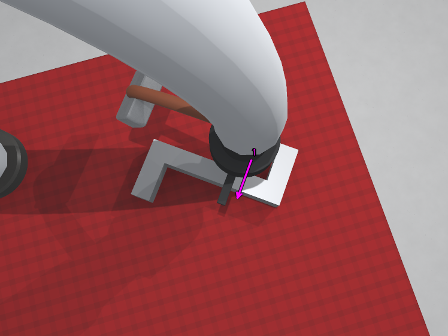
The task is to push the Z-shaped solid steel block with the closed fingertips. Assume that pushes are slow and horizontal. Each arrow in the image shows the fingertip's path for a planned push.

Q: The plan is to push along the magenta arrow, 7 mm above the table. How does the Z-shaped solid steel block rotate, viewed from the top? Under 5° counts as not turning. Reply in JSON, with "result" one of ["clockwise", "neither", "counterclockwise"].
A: {"result": "clockwise"}

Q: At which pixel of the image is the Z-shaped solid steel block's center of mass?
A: (215, 173)

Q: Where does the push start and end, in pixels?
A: From (251, 160) to (237, 197)
